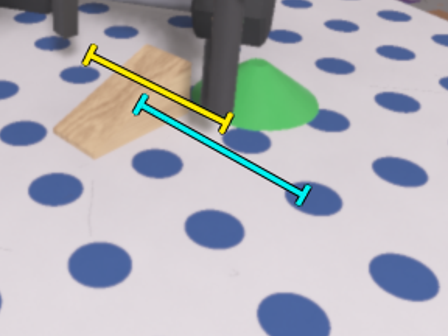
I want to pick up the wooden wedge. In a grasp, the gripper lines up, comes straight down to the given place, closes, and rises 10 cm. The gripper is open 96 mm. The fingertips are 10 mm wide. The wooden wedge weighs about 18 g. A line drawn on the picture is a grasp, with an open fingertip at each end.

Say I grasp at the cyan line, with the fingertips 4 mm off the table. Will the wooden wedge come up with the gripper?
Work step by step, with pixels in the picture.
Open fingertips: (140, 104) and (303, 195)
Way in: a finger hits the wooden wedge at (147, 68).
Answer: No
